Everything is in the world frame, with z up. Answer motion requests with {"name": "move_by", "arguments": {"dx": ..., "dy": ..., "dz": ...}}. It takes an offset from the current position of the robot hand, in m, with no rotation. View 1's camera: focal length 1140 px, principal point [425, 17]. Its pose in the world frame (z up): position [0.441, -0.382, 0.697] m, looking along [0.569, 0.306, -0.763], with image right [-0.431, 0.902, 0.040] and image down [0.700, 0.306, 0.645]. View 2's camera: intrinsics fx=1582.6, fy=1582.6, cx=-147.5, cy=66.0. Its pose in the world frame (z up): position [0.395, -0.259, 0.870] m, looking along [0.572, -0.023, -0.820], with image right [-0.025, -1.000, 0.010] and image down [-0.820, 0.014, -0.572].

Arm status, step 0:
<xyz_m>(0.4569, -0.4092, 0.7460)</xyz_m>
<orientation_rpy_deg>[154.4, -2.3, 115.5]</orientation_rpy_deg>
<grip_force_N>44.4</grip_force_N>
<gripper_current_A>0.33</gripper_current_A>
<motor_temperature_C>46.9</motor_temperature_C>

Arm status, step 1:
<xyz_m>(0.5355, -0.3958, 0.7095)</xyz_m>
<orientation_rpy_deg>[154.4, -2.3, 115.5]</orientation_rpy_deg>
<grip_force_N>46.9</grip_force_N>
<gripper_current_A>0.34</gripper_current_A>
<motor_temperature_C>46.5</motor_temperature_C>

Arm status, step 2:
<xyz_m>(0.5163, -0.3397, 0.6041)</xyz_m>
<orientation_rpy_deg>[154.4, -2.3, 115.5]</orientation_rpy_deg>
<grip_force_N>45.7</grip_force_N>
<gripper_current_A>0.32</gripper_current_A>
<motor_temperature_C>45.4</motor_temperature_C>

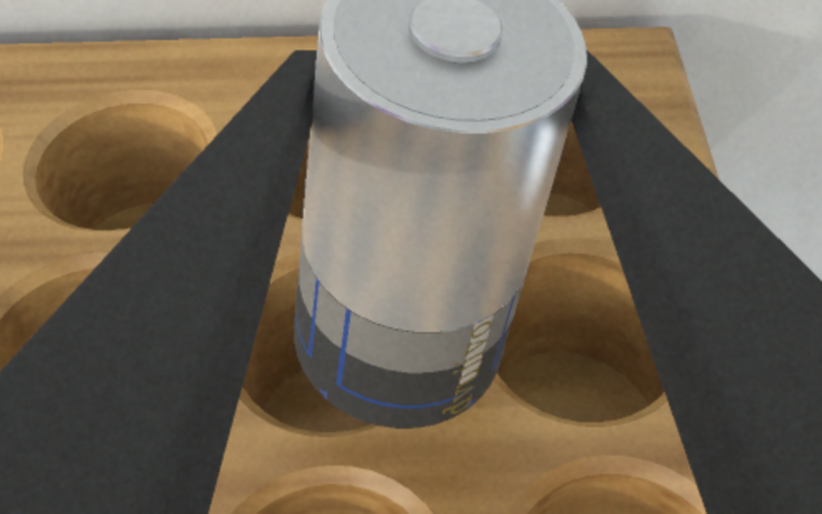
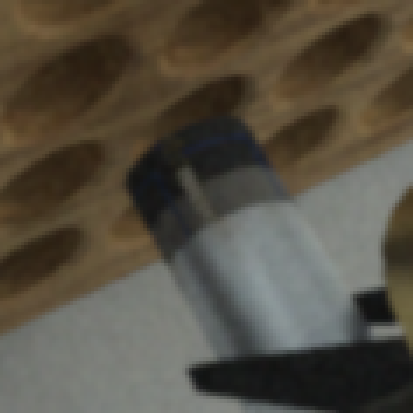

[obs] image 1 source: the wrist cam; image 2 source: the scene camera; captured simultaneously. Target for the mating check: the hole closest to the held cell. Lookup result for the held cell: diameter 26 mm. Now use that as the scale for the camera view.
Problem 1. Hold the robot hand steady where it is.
{"name": "move_by", "arguments": {"dx": 0.0000, "dy": 0.0000, "dz": 0.0000}}
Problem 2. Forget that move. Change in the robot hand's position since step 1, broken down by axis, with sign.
(-0.0192, 0.0561, -0.1054)
